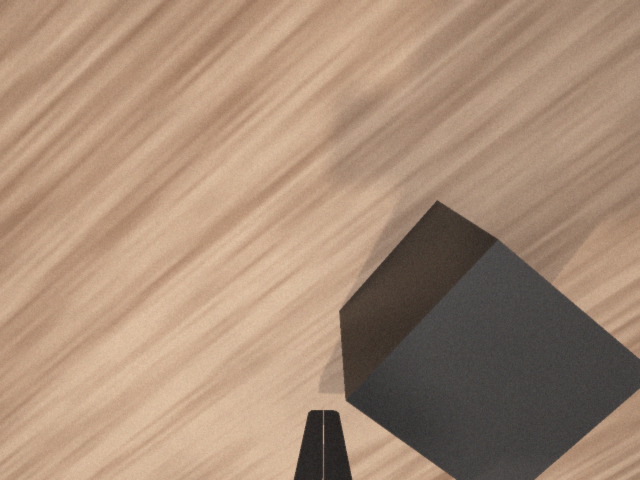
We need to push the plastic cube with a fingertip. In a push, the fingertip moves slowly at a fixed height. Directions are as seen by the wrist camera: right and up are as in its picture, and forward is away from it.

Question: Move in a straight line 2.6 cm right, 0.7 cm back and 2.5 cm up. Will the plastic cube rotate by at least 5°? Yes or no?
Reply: No
